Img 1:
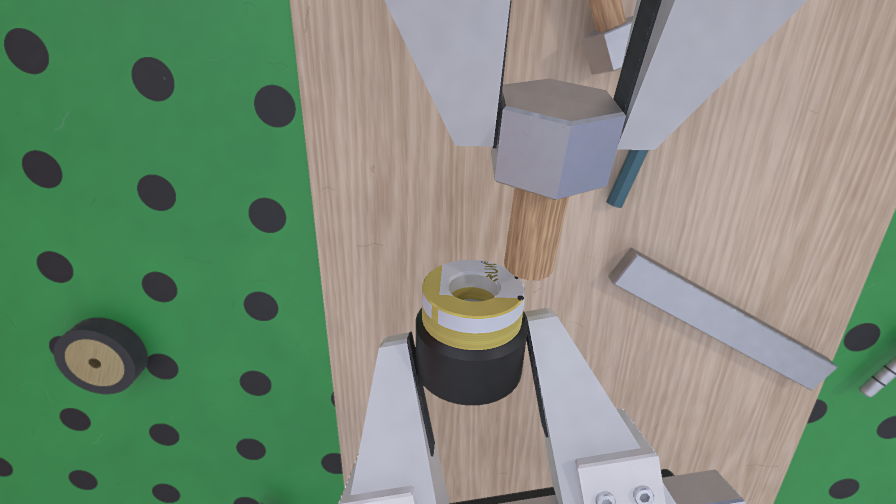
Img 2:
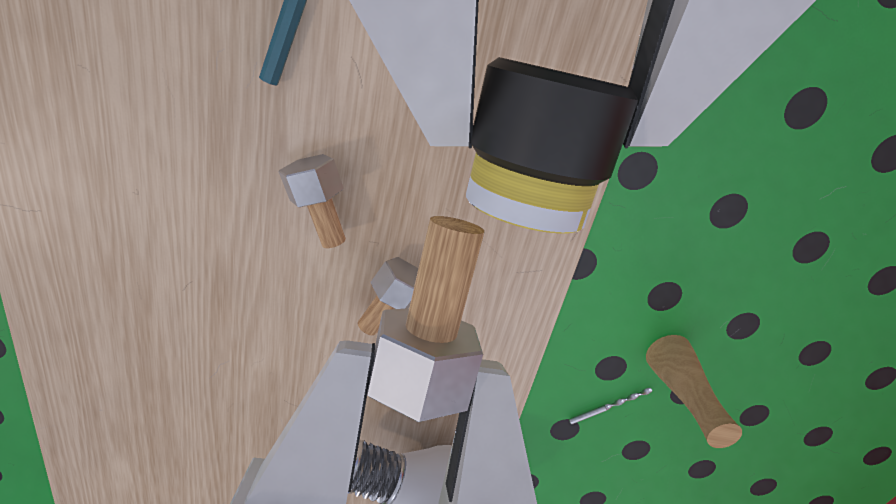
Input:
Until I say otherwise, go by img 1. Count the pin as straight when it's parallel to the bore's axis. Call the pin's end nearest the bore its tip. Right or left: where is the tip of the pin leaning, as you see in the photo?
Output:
left

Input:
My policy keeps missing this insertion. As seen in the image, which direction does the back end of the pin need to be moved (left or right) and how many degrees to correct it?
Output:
Left, 2 degrees

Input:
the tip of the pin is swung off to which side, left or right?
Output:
left

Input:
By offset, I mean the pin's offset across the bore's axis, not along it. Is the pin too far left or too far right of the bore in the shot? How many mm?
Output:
Right, 11 mm

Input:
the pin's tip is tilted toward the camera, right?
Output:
no

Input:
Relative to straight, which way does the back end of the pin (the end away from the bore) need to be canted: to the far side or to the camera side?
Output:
Far side

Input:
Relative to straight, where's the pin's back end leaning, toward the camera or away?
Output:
It's leaning toward the camera.

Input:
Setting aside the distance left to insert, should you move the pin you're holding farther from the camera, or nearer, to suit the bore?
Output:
Nearer
